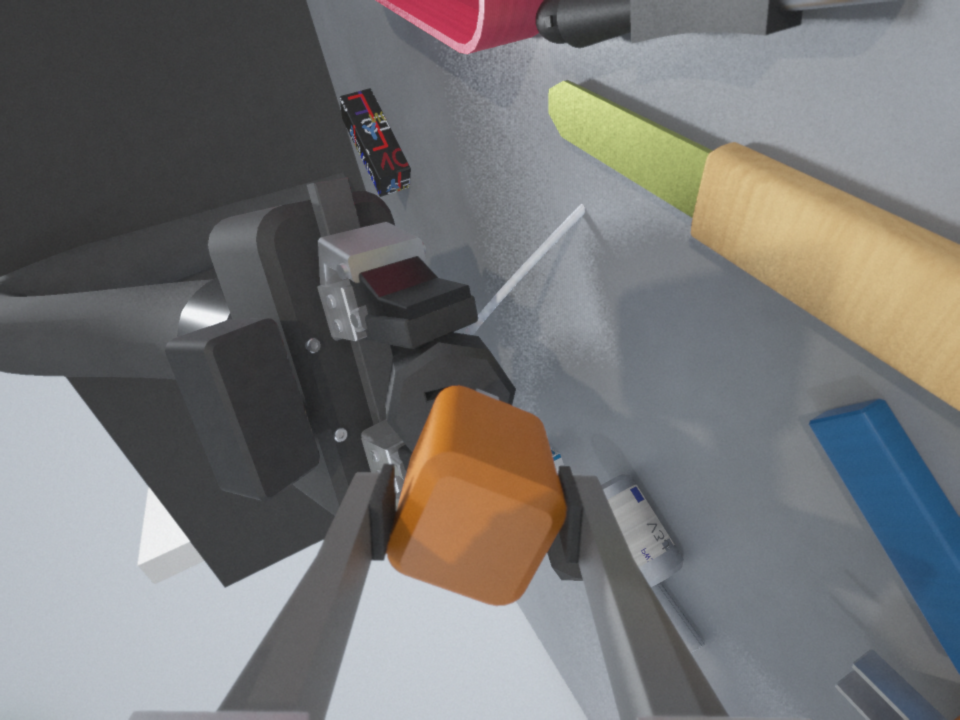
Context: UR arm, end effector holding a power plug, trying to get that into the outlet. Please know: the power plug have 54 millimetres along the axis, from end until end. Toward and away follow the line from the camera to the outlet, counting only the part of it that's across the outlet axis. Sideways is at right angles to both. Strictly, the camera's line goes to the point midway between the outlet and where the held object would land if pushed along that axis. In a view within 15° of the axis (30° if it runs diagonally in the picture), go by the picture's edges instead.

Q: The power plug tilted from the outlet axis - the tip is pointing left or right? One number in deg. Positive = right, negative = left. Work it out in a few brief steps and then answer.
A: Tip at [477, 415]
50 mm back along its center line: [475, 528]
If it were straight, that would be at [530, 523]
The difference has a component of 52.9 px left
At about 5.65 px/mm, that's 52.9 / 5.65 = 9.4 mm
Its tail end leans asin(9.4 / 50) = 11° that way, so its tip points right
Answer: +11

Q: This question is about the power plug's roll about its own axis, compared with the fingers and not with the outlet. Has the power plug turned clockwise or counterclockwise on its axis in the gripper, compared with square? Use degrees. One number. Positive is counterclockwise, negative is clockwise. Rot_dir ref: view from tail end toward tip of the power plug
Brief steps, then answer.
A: Across its tip, its midline runs from [466, 410] to [487, 419]
Square in the fingers, that would run from [465, 414] to [488, 415]
So it's rolled about 22° clockwise
Answer: -22

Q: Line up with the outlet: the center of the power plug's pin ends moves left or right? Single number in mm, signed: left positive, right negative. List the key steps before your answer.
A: Tip at [477, 415], outlet at [443, 414]
Gap along the axis ≈ 9.8 mm
Pushed straight in, it lands at [470, 401]
Its miss has a component of 29.4 px right
Scale that way ≈ 3.53 px/mm
Offset = 29.4 / 3.53 = 8.3 mm
Answer: +8.3

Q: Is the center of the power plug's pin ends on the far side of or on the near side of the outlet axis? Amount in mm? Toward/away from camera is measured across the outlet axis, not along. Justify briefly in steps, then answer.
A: Tip at [477, 415], outlet at [443, 414]
Gap along the axis ≈ 9.8 mm
Pushed straight in, it lands at [470, 401]
Its miss has a component of 1.5 px to the near side
Scale that way ≈ 3.23 px/mm
Offset = 1.5 / 3.23 = 0.5 mm
Answer: 0.5 mm to the near side

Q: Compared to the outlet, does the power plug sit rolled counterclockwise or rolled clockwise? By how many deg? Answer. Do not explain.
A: 34 deg clockwise

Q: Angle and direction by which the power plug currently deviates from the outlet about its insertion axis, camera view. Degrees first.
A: 34° clockwise
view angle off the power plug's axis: 24 deg
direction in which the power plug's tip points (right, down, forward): [0.00, -0.30, 0.95]
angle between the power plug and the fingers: 0 deg
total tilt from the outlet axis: 11 deg
